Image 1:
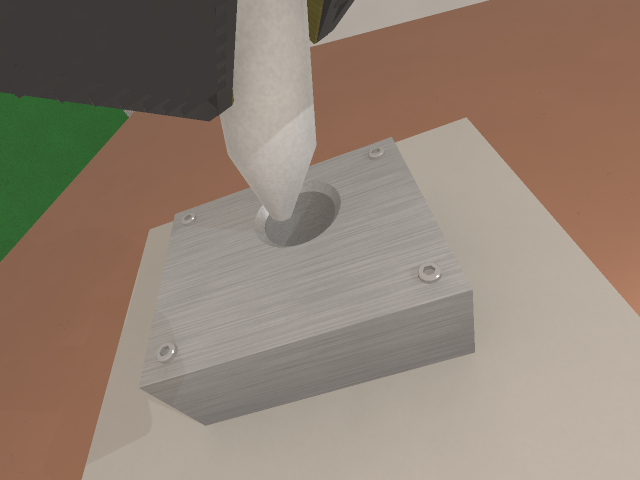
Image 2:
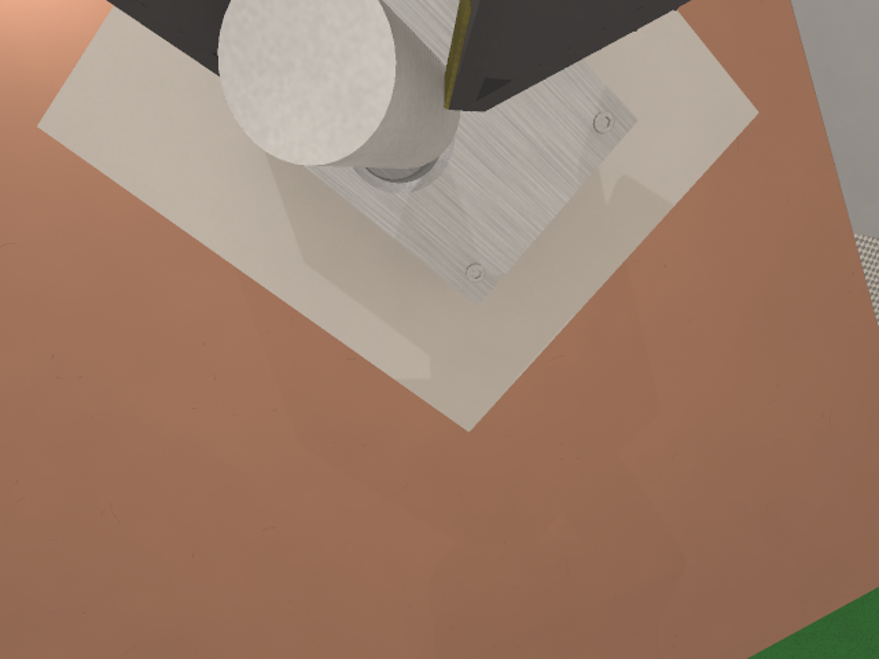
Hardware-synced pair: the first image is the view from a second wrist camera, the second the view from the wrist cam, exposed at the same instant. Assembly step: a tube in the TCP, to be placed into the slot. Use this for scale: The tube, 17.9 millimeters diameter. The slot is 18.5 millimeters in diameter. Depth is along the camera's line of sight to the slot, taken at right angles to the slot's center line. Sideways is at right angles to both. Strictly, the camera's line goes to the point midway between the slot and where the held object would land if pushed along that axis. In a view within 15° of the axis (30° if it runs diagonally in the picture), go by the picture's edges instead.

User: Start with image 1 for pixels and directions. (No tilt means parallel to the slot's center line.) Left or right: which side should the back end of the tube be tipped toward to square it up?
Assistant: Left
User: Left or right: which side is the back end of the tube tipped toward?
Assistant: Right
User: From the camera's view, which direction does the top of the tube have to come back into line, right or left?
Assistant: Left
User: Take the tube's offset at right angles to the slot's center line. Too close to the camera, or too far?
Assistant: Too close.
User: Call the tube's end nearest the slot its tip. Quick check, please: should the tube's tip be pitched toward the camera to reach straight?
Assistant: No
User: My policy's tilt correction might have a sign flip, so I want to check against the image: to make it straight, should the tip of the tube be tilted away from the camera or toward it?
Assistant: The tip should be tilted away from the camera.
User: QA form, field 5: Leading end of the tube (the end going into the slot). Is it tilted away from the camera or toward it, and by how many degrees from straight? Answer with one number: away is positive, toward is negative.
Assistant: -8°
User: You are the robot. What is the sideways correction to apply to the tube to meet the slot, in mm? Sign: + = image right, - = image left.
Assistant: +3 mm
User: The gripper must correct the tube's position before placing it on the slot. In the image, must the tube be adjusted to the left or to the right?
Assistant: To the right
